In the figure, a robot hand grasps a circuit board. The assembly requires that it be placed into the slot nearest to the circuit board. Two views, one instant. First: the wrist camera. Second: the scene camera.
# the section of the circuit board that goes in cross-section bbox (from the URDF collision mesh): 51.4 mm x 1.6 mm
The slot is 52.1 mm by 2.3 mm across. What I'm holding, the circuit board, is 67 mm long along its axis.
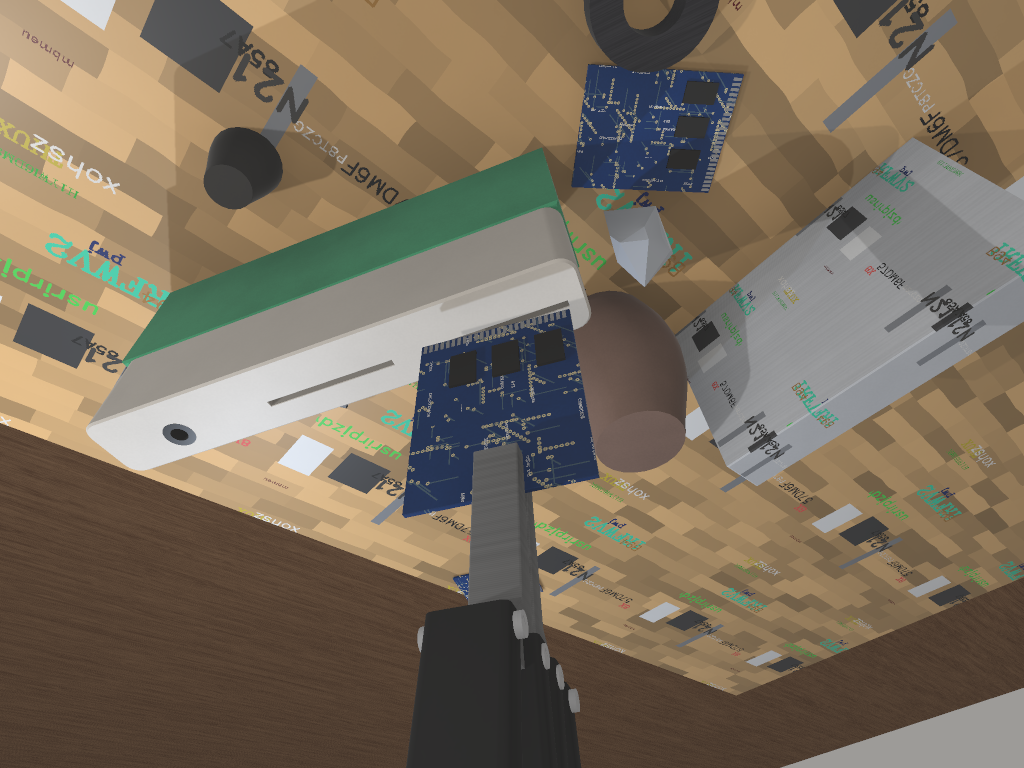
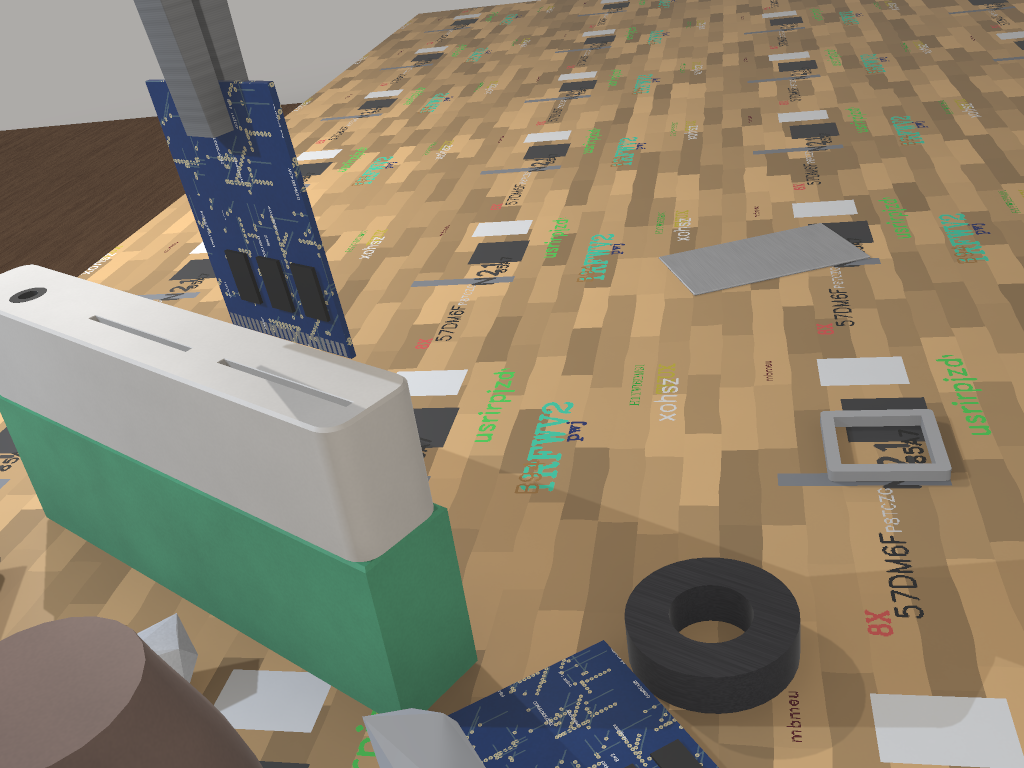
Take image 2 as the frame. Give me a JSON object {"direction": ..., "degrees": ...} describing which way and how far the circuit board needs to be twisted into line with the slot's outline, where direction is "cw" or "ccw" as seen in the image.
{"direction": "ccw", "degrees": 3}

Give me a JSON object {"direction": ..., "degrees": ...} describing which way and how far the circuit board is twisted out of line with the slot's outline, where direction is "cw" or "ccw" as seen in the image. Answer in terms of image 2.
{"direction": "cw", "degrees": 3}

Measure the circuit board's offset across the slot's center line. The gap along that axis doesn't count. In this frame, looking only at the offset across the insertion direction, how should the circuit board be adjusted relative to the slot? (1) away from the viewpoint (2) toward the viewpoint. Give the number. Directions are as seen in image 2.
2

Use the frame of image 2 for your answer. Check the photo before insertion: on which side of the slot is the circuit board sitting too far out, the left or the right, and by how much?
The right, 5.1 mm

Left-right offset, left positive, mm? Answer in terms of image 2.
-5.1 mm

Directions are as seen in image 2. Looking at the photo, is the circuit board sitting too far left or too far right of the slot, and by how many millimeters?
Too far right, 5.1 mm

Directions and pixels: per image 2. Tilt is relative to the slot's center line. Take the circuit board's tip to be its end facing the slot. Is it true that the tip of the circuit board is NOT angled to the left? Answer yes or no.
yes

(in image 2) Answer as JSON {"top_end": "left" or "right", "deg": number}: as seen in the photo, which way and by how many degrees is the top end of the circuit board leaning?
{"top_end": "left", "deg": 3}

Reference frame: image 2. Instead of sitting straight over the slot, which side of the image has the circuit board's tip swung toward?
Right
